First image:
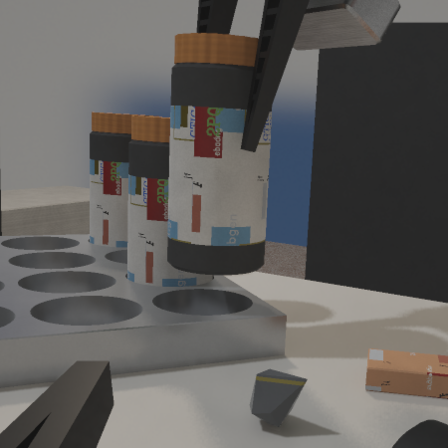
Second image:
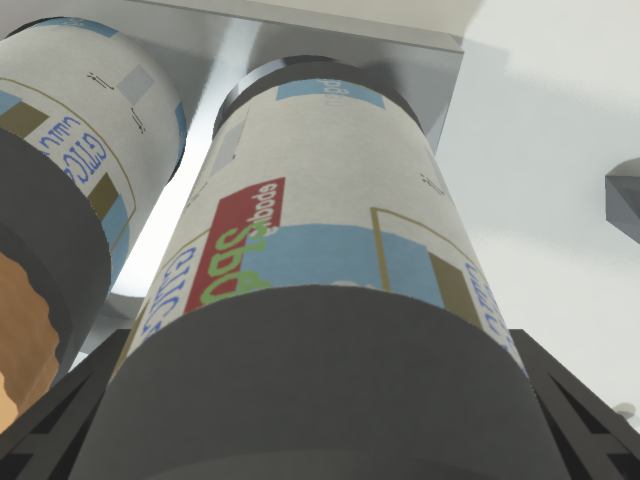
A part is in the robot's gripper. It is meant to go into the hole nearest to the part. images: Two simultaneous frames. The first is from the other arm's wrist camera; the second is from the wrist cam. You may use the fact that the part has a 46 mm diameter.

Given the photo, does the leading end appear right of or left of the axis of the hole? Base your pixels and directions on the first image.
right
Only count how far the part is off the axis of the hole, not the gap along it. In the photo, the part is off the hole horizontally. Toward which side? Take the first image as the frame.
The right side
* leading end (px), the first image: (216, 265)
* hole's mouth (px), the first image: (203, 301)
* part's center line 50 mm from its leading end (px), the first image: (219, 160)
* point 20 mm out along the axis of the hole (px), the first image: (204, 260)
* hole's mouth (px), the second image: (308, 153)
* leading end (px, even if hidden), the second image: (319, 166)
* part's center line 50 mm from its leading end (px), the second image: (319, 315)
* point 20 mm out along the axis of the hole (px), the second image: (306, 190)
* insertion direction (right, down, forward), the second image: [0.00, -0.53, 0.85]
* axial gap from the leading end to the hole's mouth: 18.1 mm
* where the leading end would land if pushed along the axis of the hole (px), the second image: (319, 135)
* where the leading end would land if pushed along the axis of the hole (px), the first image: (214, 301)
